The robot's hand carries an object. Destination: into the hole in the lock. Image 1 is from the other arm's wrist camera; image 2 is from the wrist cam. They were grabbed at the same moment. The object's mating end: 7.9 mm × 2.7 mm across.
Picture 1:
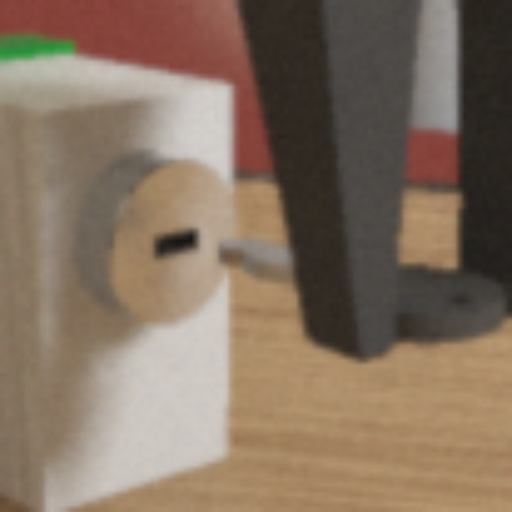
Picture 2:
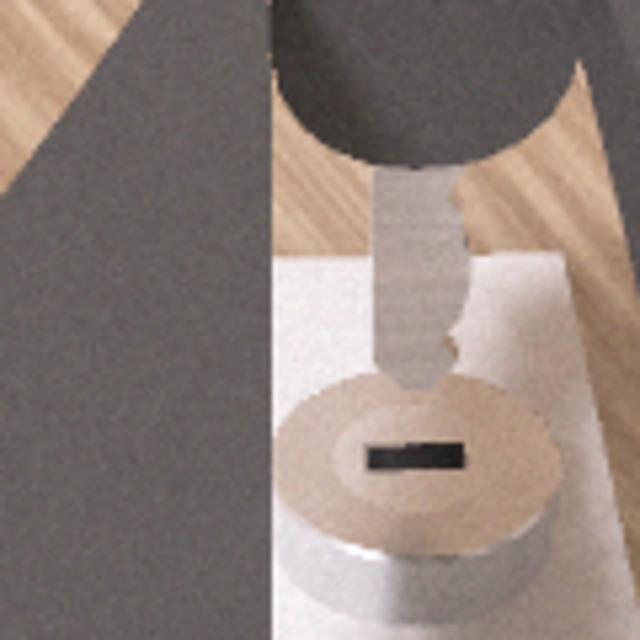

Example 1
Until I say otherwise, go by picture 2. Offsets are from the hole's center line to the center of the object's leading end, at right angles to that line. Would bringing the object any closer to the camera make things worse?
Yes
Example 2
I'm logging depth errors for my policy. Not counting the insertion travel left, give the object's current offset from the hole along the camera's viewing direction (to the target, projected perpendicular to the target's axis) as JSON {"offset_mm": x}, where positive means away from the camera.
{"offset_mm": -1}
